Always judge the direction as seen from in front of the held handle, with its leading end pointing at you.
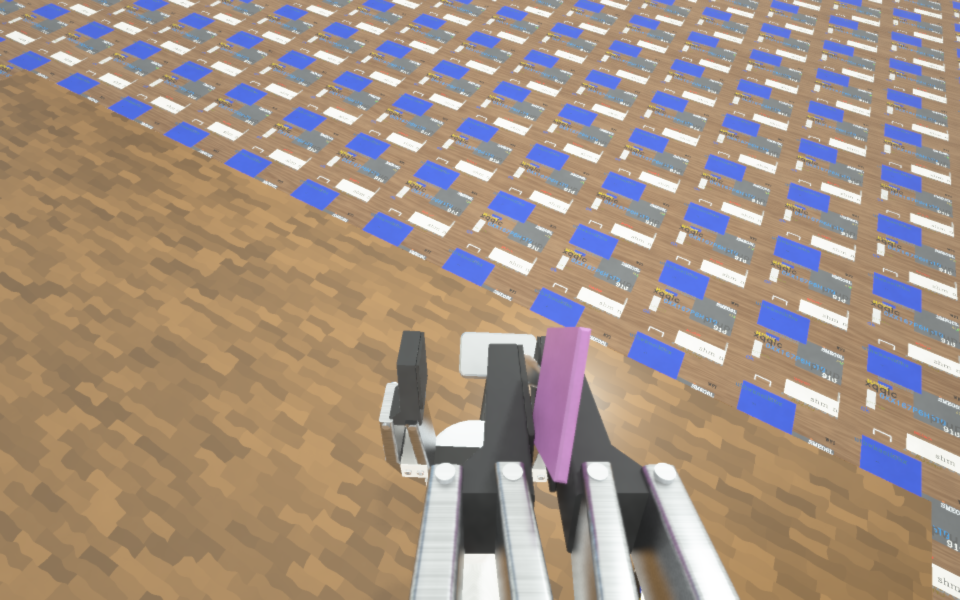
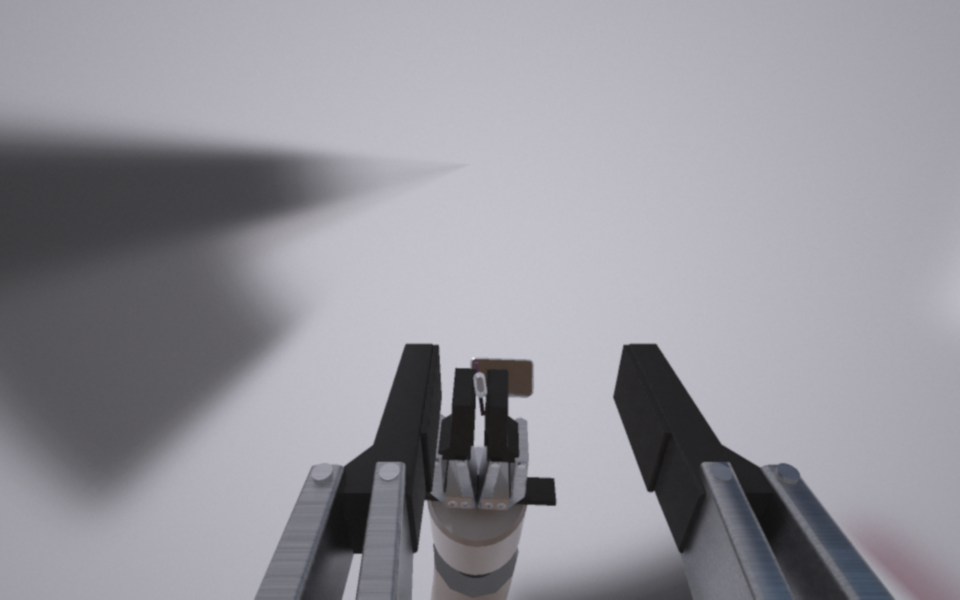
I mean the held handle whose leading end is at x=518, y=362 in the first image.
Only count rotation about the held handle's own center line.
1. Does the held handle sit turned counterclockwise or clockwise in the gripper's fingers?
counterclockwise
